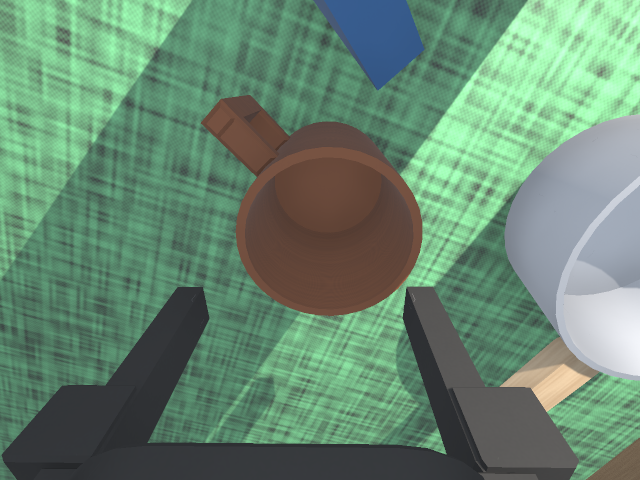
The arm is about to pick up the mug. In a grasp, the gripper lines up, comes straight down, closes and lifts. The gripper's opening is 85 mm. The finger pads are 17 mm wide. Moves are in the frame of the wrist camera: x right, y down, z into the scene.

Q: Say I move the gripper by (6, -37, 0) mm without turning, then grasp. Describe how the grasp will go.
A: It's held firmly, and lifts cleanly.

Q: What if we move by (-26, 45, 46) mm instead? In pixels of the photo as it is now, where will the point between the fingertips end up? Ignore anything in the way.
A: (262, 363)

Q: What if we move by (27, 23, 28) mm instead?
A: (359, 335)

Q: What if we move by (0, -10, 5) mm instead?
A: (305, 277)

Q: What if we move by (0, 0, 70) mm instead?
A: (309, 280)

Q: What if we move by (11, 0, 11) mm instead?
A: (329, 296)

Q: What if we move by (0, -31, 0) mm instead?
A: (304, 229)

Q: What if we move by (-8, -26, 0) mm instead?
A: (287, 241)

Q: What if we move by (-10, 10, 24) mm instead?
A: (287, 312)
